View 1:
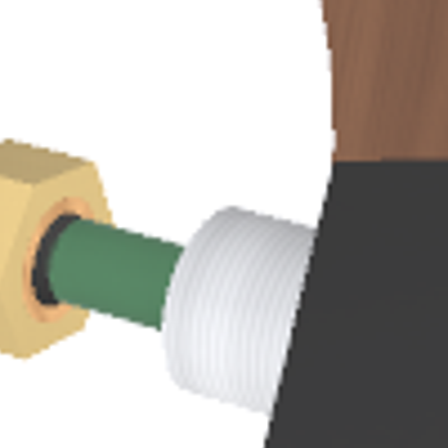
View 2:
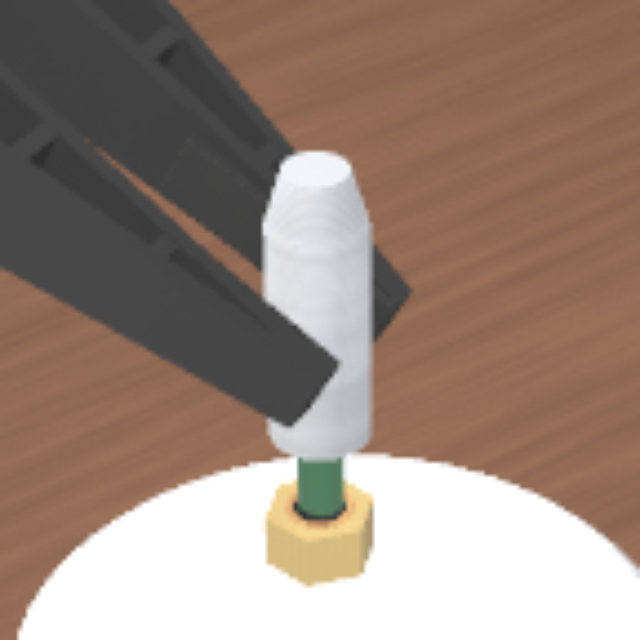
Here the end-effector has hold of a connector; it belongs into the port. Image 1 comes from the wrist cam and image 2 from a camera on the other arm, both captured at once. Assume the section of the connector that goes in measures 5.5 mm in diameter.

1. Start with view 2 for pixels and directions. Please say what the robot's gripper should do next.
It's lined up and straight, so slide it straight in.

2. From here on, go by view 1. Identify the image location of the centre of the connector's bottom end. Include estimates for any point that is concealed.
(64, 257)

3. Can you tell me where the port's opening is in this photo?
(59, 259)

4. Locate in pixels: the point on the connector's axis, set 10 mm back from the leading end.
(199, 295)

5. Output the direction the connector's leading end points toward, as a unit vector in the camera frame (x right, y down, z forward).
[-0.88, -0.19, 0.44]

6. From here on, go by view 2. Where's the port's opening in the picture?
(319, 506)

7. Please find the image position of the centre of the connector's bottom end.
(322, 506)

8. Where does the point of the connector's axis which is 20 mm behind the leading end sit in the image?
(319, 365)

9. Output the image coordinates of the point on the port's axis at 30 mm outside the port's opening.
(315, 292)

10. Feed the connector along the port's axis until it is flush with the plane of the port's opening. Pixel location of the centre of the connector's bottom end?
(322, 507)

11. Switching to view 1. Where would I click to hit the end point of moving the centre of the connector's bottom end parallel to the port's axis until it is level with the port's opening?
(62, 257)

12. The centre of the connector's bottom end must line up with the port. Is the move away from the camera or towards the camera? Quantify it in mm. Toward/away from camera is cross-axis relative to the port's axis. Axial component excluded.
0.2 mm towards
